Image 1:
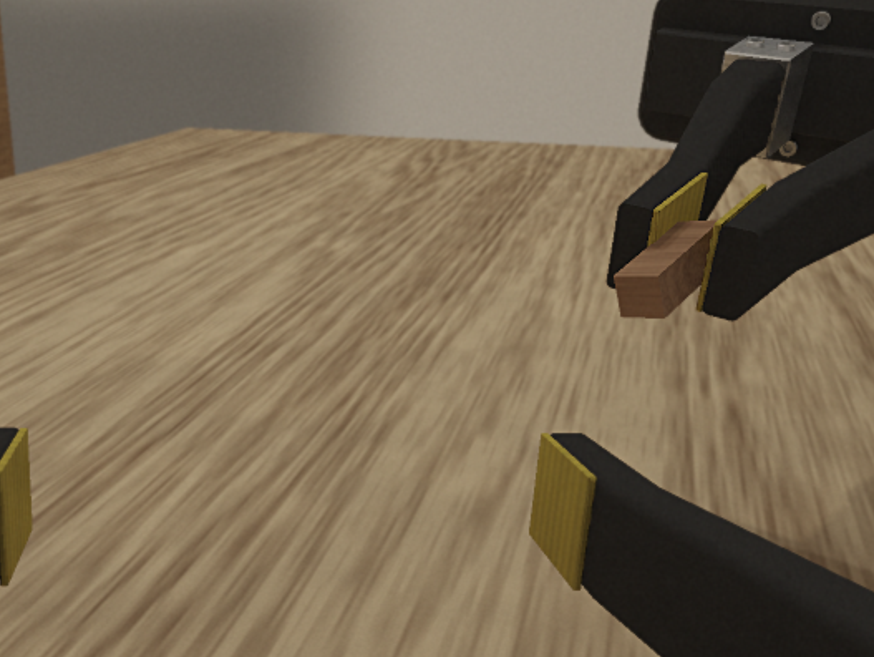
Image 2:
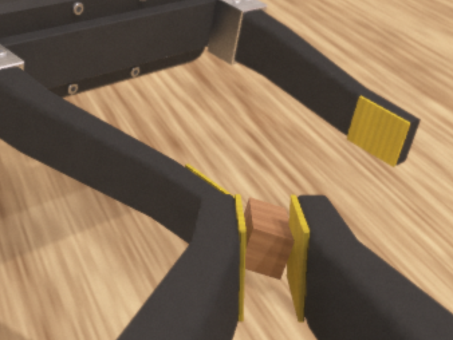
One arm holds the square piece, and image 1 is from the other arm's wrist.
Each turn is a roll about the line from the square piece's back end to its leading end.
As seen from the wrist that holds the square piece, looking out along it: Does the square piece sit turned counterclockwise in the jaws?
no

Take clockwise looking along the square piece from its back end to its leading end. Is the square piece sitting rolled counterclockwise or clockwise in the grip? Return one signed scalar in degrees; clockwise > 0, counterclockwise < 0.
16.9
